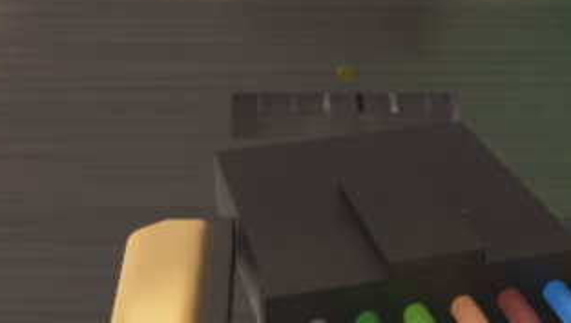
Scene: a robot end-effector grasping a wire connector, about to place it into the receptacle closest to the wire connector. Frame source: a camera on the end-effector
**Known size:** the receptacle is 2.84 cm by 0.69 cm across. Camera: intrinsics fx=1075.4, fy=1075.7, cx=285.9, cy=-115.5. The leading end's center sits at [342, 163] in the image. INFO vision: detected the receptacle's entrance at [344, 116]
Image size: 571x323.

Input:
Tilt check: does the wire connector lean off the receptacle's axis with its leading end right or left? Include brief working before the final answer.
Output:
Leading end at [342, 163]
20 mm back along its center line: [404, 257]
If it were straight, that would be at [353, 298]
The difference has a component of 54.4 px right
At about 10.98 px/mm, that's 54.4 / 10.98 = 5.0 mm
Its tail end leans asin(5.0 / 20) = 14° that way, so its leading end points left
Final answer: Left
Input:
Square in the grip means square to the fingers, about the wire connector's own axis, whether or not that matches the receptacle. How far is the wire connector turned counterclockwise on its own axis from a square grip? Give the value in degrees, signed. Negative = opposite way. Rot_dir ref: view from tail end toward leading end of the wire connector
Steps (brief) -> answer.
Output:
Across its leading end, its midline runs from [214, 180] to [464, 147]
Square in the fingers, that would run from [214, 176] to [464, 150]
So it's rolled about 1° counterclockwise
Final answer: 1
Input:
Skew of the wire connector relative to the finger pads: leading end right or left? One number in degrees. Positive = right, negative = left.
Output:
-13
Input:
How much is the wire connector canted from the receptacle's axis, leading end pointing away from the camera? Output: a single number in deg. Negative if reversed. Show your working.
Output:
Leading end at [342, 163]
20 mm back along its center line: [404, 257]
If it were straight, that would be at [353, 298]
The difference has a component of 29.5 px towards the camera
At about 8.61 px/mm, that's 29.5 / 8.61 = 3.4 mm
Its tail end leans asin(3.4 / 20) = 10° that way, so its leading end points away from the camera
Final answer: 10
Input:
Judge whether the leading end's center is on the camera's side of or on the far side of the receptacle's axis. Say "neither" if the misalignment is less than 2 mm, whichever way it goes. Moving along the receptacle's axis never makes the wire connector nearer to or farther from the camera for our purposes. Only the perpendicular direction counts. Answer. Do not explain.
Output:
Camera's side
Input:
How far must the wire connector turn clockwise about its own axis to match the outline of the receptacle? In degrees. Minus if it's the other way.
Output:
0
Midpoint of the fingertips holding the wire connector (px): [398, 234]
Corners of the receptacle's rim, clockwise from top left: [229, 93], [461, 93], [458, 140], [230, 140]
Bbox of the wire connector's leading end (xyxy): [213, 119, 464, 209]
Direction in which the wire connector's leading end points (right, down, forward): [-0.23, -0.18, 0.96]
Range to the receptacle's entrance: 13.6 cm
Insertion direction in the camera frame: [0.00, -0.38, 0.93]
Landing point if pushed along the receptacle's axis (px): [336, 85]
